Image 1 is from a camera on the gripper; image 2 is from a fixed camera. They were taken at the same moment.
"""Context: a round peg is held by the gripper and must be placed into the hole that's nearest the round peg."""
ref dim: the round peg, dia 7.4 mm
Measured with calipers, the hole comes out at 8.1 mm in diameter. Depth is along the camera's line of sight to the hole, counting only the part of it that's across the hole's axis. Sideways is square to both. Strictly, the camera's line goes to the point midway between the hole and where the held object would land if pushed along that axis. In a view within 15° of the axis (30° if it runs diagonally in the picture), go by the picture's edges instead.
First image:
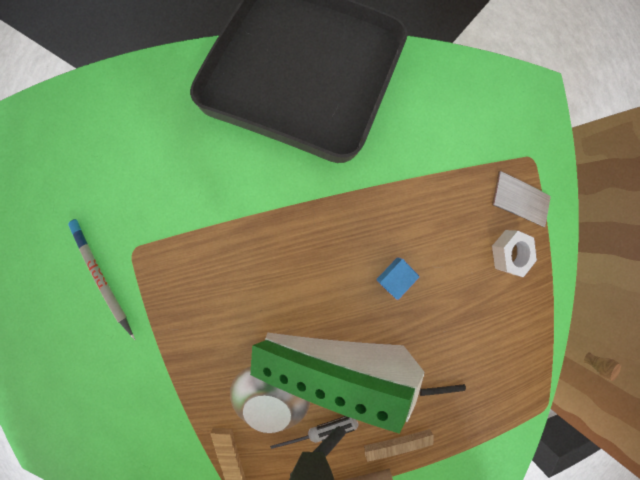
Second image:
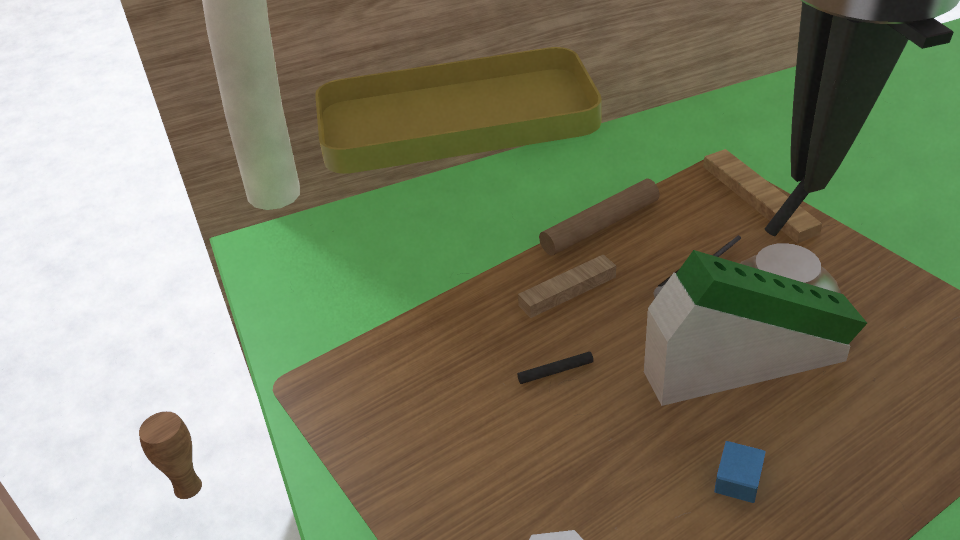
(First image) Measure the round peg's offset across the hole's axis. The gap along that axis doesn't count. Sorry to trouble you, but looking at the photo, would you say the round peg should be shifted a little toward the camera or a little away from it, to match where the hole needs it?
toward
